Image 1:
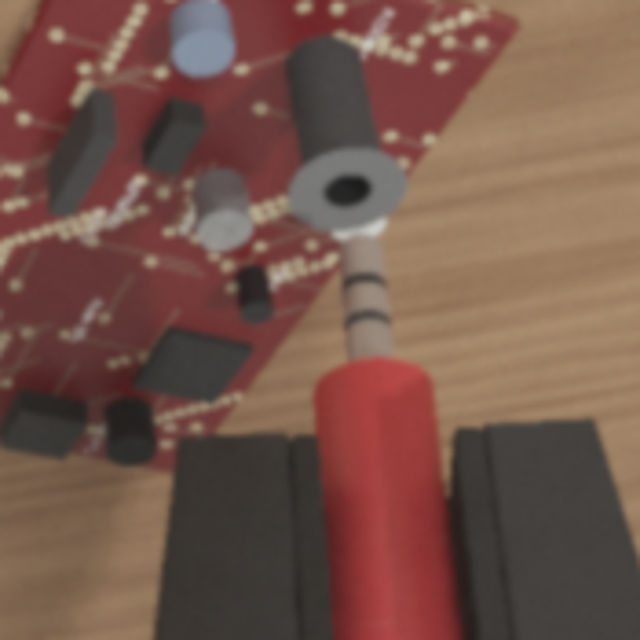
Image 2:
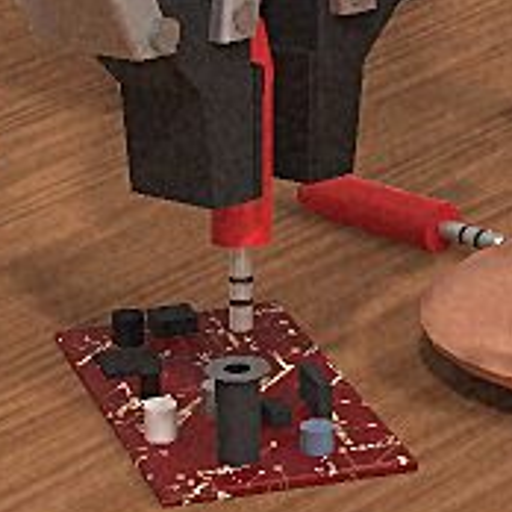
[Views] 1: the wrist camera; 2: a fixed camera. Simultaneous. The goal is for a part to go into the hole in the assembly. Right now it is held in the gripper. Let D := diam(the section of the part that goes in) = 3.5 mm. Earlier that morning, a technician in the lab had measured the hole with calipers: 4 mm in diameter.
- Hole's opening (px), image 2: (237, 368)

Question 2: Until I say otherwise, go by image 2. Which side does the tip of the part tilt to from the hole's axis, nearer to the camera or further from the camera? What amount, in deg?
Nearer, 5 deg

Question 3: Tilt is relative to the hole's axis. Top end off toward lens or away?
away
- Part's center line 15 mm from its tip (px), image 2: (240, 233)
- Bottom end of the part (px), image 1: (360, 242)
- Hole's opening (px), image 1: (347, 190)
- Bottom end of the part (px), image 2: (240, 330)
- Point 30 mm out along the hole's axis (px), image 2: (234, 180)
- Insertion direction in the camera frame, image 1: [-0.09, -0.74, 0.67]
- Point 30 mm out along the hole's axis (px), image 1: (408, 499)
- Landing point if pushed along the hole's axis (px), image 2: (241, 370)
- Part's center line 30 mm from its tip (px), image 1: (391, 587)

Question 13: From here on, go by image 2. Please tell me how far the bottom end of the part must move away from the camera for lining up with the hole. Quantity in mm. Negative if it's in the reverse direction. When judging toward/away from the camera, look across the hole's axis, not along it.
1
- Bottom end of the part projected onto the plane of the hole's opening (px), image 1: (348, 183)
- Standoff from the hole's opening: 6 mm

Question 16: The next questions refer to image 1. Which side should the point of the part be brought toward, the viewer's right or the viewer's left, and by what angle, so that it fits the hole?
The viewer's left, 5°

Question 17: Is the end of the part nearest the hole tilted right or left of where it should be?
right
